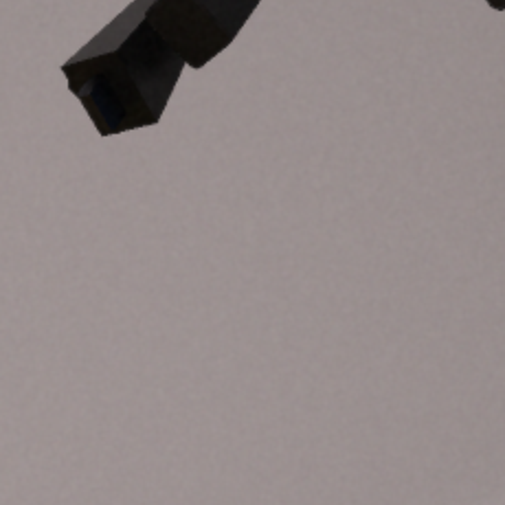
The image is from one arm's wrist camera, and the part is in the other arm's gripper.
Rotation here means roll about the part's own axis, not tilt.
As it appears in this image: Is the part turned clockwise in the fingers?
Yes
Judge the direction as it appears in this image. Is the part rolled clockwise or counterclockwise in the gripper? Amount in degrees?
19° clockwise
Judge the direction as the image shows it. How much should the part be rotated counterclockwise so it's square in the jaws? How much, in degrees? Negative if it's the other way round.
19
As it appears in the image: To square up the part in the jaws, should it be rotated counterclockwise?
Yes
